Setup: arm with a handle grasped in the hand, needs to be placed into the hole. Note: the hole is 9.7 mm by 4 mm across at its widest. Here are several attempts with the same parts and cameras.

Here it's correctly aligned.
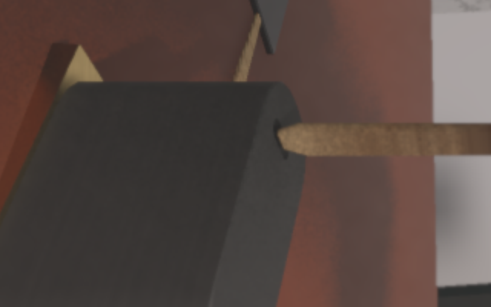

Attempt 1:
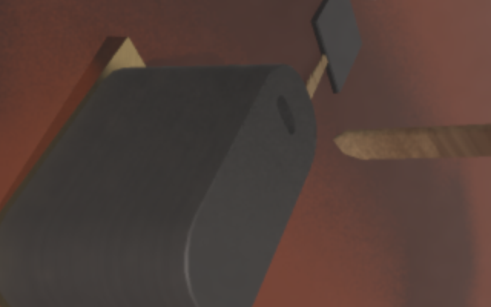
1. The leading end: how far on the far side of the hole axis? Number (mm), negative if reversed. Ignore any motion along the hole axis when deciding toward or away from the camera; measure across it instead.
5.8
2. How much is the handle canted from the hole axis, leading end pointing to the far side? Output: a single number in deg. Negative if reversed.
19
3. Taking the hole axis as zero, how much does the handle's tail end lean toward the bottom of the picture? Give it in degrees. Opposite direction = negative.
-1
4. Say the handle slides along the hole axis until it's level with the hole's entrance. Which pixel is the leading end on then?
(300,145)

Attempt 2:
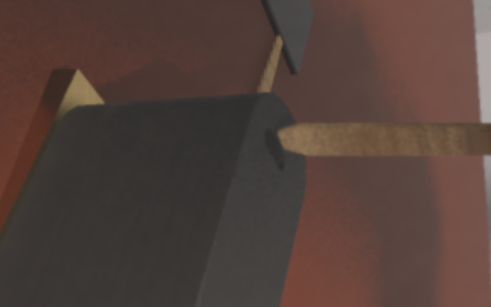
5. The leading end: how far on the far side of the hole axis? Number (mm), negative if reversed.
0.2
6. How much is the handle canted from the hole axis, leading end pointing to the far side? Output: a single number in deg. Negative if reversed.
-4
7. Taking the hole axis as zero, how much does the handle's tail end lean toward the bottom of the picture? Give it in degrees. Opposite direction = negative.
4
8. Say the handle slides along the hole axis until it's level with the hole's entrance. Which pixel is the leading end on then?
(274,139)

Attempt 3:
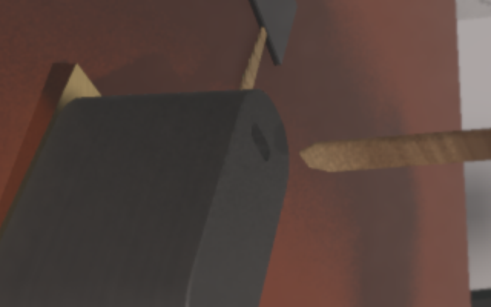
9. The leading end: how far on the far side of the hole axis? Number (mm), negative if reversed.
-0.5
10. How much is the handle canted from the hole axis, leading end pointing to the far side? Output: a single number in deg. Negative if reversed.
10
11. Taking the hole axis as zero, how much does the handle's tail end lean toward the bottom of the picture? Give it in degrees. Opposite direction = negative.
-2
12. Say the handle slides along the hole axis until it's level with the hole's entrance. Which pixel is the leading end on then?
(261,160)

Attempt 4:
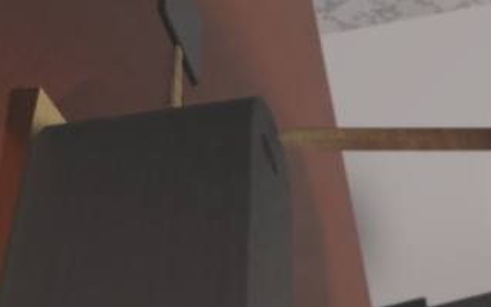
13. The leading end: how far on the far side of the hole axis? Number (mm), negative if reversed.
1.5
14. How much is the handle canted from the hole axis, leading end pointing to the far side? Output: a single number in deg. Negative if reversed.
8
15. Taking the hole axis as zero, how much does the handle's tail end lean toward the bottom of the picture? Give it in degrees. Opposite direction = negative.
8
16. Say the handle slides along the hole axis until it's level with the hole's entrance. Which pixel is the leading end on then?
(268,141)
